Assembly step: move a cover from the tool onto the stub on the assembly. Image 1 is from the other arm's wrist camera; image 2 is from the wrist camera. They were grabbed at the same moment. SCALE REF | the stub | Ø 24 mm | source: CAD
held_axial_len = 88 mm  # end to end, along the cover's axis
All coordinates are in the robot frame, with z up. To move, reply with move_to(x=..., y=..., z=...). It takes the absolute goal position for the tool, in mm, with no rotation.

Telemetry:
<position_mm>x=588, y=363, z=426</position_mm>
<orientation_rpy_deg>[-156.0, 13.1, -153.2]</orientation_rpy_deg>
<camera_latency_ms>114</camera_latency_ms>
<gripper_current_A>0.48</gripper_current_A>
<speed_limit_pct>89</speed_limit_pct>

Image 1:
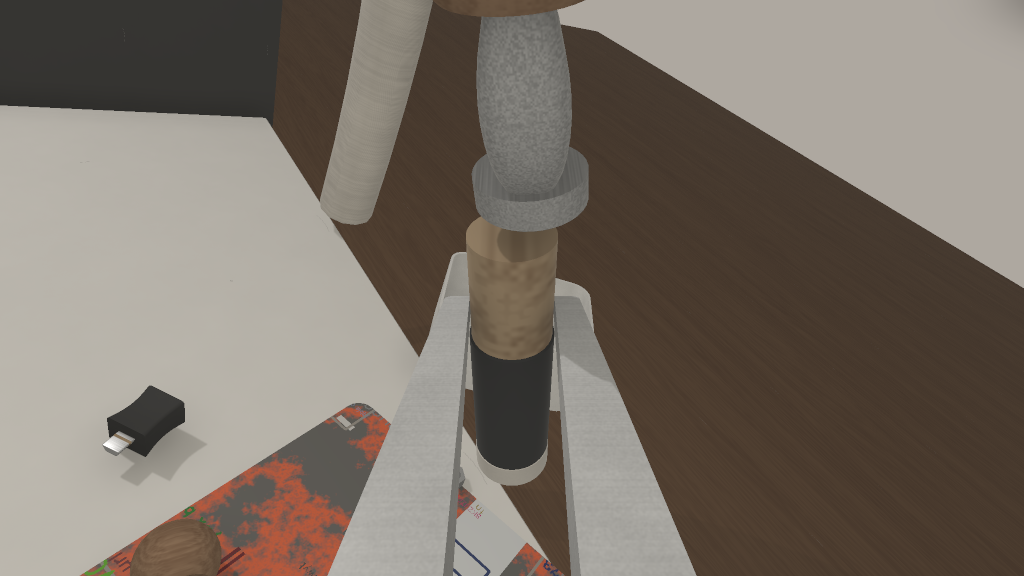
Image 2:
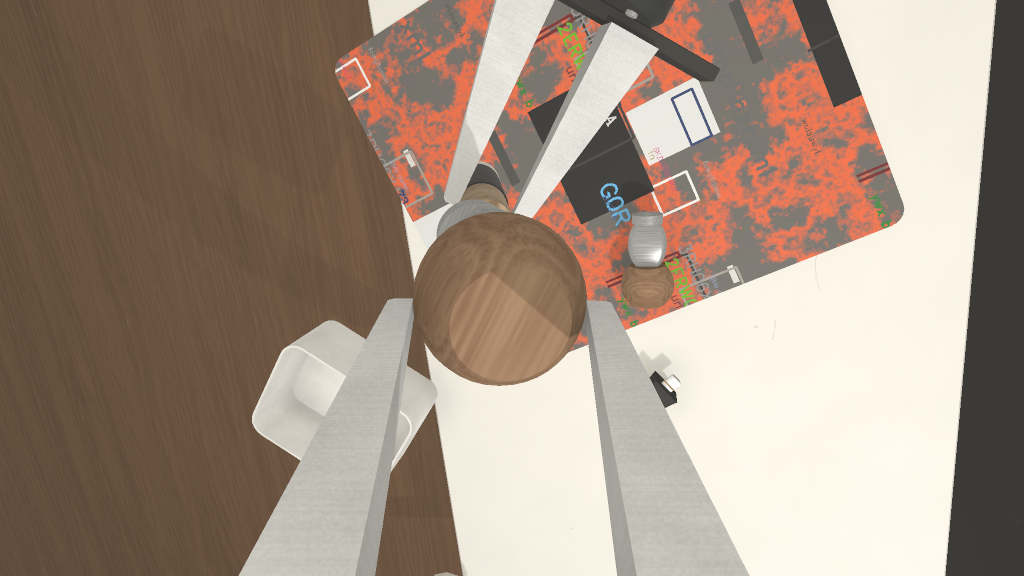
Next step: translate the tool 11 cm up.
move_to(x=588, y=363, z=536)
